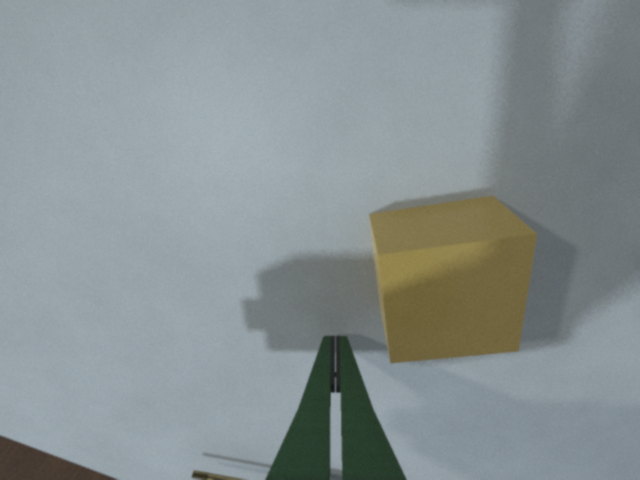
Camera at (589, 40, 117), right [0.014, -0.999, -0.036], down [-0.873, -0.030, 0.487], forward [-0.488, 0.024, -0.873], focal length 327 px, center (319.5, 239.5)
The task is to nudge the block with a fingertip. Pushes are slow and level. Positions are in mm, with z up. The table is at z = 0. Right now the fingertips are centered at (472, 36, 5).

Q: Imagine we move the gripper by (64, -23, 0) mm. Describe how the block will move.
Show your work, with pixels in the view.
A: The push goes from (335, 339) to (402, 217).
In the view, it goes mostly up.
The center of mass is at (441, 280). Projected to the push's height, it's at (433, 265).
The push's line passes left of the center of mass.
Pushing up, left of the center of mass, turns it clockwise.
Answer: It slides, and turns clockwise by about 25° (seen from above).

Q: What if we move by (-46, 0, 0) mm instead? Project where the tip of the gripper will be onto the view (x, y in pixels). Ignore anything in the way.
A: (332, 401)

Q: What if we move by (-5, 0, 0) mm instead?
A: (334, 347)

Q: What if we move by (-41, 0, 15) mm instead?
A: (332, 421)
